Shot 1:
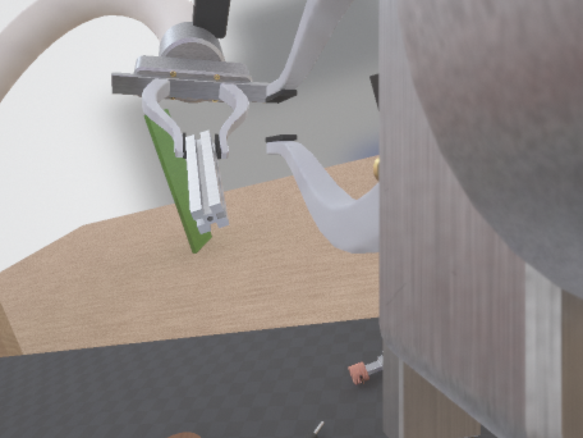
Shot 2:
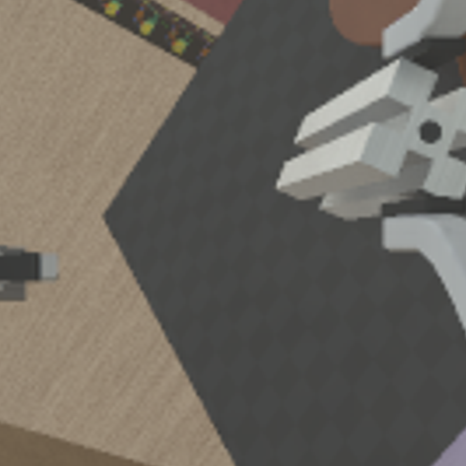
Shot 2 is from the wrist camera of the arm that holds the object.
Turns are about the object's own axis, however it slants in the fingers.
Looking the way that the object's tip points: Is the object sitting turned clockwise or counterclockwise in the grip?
Clockwise
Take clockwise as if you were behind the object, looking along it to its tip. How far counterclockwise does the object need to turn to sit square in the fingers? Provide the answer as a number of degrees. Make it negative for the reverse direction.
23
